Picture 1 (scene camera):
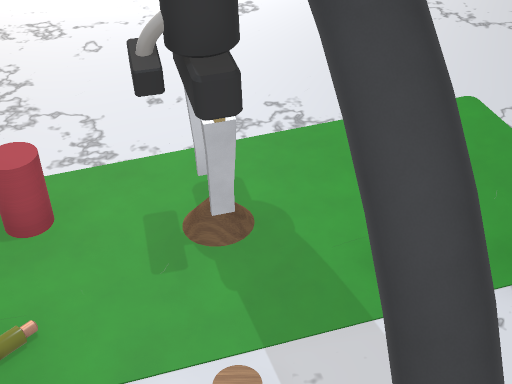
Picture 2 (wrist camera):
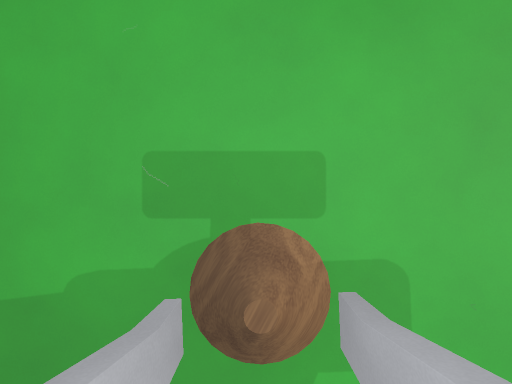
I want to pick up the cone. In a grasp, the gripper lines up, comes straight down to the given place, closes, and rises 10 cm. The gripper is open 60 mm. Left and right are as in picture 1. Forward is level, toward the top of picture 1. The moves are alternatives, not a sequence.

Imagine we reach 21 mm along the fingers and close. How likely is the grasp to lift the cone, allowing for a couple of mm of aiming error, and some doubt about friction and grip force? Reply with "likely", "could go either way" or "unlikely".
unlikely

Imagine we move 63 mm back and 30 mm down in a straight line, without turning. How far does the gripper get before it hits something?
About 25 mm

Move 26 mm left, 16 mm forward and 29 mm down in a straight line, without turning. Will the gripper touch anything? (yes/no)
yes
